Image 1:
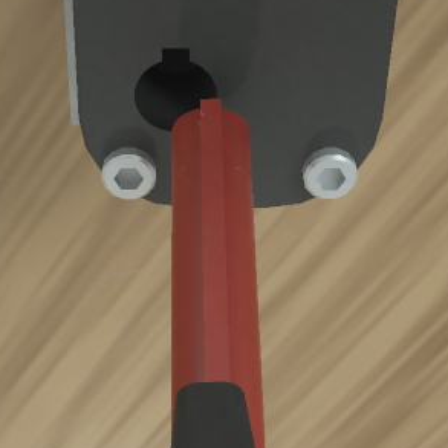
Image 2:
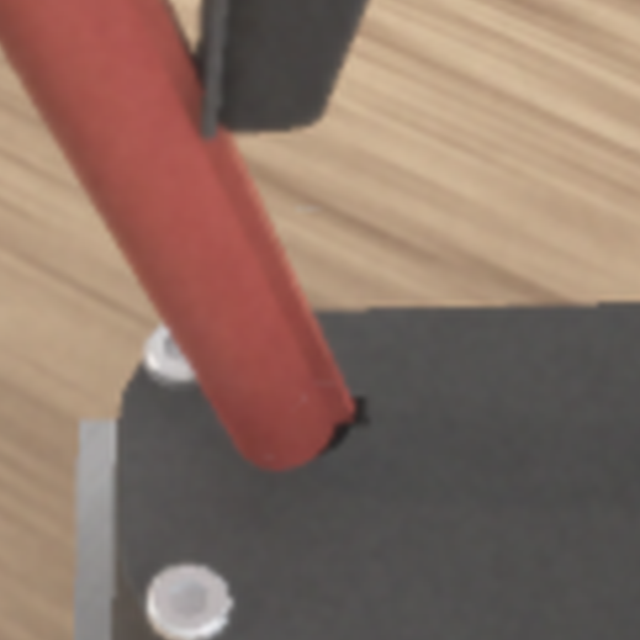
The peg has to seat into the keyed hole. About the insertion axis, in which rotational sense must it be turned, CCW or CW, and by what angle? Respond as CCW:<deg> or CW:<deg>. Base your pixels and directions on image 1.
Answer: CW:2

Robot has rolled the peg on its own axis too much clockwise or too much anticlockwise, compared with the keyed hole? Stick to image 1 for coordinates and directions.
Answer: anticlockwise

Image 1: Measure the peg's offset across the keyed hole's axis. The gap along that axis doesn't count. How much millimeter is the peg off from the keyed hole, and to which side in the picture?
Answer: 3.6 mm to the right

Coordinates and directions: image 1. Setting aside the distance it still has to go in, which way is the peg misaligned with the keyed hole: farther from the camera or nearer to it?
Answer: Farther

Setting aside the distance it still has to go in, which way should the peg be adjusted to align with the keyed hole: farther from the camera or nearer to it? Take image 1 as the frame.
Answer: Nearer

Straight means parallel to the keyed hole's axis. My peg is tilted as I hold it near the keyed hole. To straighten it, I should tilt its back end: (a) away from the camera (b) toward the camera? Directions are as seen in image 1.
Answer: b
